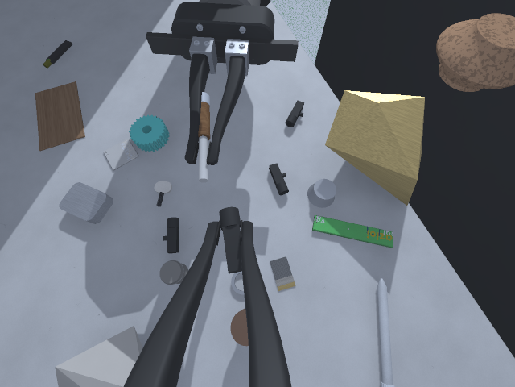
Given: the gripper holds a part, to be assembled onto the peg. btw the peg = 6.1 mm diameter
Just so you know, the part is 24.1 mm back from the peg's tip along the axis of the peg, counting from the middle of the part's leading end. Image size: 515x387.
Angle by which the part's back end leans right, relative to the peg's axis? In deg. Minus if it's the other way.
5

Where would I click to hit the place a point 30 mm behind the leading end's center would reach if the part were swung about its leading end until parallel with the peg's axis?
[231, 264]

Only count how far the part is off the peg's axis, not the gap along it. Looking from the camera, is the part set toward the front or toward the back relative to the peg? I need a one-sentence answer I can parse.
It is set toward the front.

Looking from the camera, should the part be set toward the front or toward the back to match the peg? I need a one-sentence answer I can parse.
It should be set toward the back.

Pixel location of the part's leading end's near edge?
[229, 206]

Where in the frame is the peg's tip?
[203, 180]

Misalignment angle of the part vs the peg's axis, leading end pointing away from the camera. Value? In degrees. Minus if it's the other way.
1

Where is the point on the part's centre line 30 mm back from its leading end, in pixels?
[236, 263]

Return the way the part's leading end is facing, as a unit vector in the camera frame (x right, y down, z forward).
[-0.18, -0.90, 0.39]

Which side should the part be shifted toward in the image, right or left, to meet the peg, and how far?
Left, 14.8 mm

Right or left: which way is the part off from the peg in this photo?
It's off to the right.

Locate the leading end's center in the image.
[228, 210]

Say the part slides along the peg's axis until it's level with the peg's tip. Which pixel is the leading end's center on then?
[227, 173]

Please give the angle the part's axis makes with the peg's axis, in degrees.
5°
